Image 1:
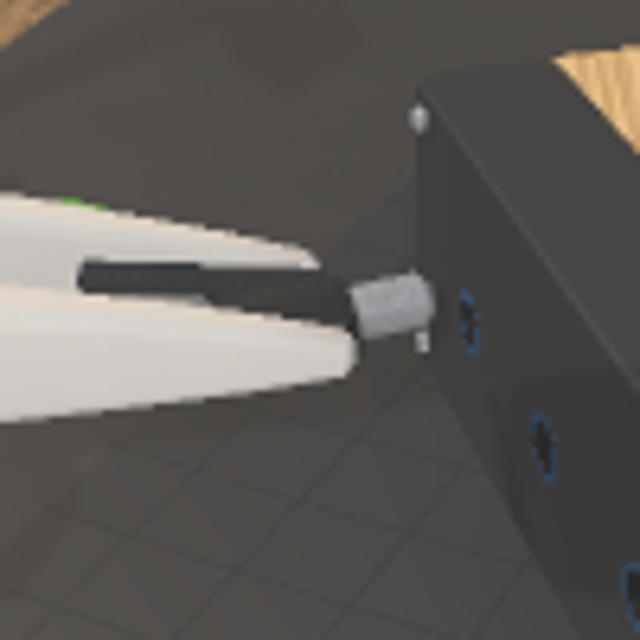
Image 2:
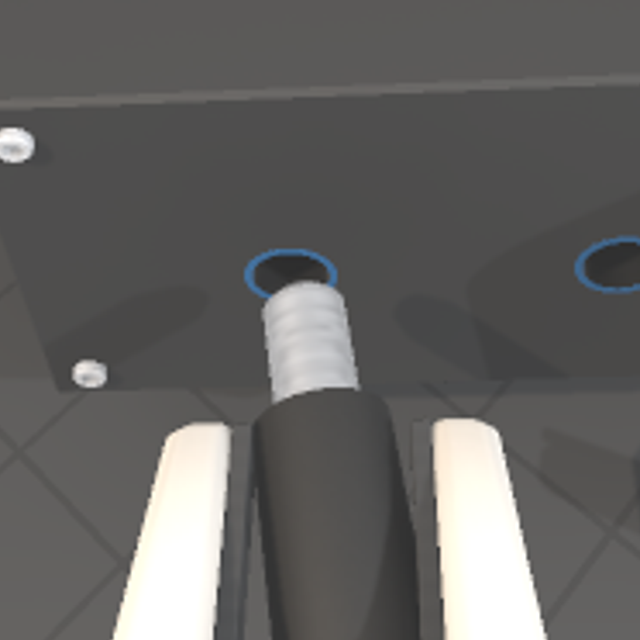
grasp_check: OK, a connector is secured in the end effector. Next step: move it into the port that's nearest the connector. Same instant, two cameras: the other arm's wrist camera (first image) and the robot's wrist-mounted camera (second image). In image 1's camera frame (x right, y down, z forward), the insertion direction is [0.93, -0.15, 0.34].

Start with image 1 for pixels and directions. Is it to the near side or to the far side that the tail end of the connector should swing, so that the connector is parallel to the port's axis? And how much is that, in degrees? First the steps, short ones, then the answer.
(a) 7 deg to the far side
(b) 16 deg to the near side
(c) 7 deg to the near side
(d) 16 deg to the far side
If it were straight, the connector would be seen about 76° from end-on
It's seen about 69° from end-on
Its tail end leans 76 - 69 = 7° to the near side, so its tip points to the far side
Final answer: a
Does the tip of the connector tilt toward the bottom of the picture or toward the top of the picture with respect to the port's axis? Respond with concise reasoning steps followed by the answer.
Tip at (427, 296)
10 mm back along its center line: (368, 311)
If it were straight, that would be at (365, 306)
The difference has a component of 5.0 px toward the bottom of the picture
At about 6.48 px/mm, that's 5.0 / 6.48 = 0.8 mm
Its tail end leans asin(0.8 / 10) = 5° that way, so its tip points toward the top of the picture
Final answer: up
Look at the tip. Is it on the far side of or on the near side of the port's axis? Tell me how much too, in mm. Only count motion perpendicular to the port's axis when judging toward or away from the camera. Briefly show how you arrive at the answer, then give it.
Image 1: tip at (427, 296), port at (469, 323)
Image 2: tip at (302, 297), port at (290, 276)
Let g be the gap along the axis, d the offset away from image 1's camera, and s the offset downward in image 1
s ≈ -5.3 mm
In image 1 it looks 5.8 mm out along the axis: 0.97 g + 0.25 d = 5.8
In image 2 it looks 1.2 mm across the axis (right is positive): -0.79 d + 0.61 s = 1.2
Solving: g = 7.4 mm, d = -5.6 mm
Final answer: near side, 5.6 mm
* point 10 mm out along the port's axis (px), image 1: (409, 333)
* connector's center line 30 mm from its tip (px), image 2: (347, 604)
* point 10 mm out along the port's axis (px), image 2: (288, 359)
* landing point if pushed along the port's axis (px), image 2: (303, 235)
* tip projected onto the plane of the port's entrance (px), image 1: (472, 289)
